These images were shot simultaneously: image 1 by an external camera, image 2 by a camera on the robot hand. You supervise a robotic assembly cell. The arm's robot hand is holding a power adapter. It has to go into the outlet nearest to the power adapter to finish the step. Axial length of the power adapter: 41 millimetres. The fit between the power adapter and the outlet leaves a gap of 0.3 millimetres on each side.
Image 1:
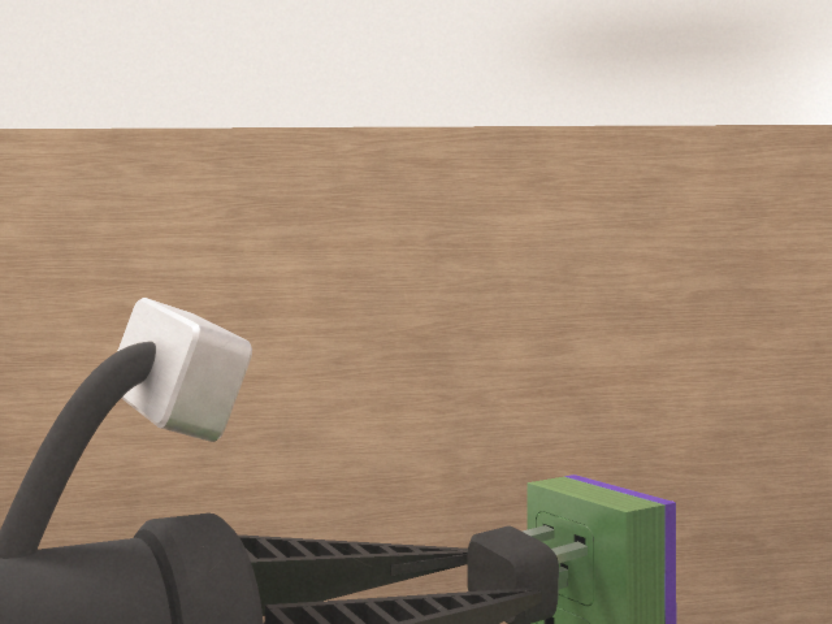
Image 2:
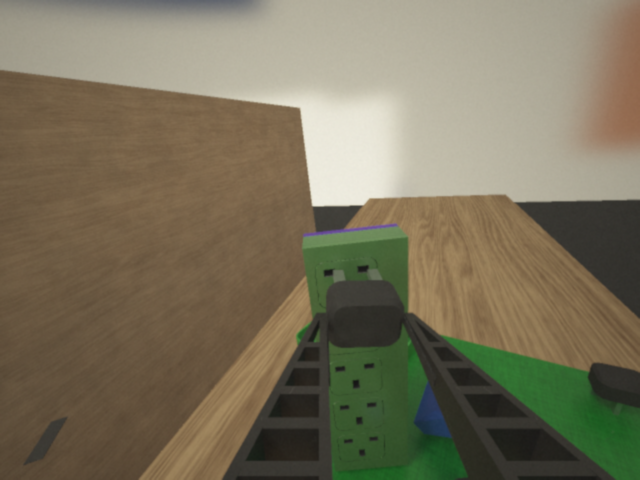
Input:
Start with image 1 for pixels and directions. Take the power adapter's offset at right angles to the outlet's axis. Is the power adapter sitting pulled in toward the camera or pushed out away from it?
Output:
Pulled in toward the camera, 4.0 mm.

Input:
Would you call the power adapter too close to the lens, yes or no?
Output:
Yes

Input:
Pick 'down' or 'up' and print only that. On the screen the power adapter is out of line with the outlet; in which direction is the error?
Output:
down

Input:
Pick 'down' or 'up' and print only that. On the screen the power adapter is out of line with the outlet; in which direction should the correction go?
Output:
up

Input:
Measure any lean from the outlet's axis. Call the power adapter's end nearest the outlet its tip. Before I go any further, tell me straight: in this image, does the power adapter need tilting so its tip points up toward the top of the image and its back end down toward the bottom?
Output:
No

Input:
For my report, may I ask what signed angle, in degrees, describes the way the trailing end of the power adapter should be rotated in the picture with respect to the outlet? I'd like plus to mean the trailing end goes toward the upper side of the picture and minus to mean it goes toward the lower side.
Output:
+3°

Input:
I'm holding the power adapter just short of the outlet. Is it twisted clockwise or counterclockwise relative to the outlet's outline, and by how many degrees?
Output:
Clockwise, 6 degrees.

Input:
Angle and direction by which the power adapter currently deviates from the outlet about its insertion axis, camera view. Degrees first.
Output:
6° clockwise

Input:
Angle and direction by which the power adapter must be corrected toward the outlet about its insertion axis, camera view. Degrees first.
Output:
6° counterclockwise
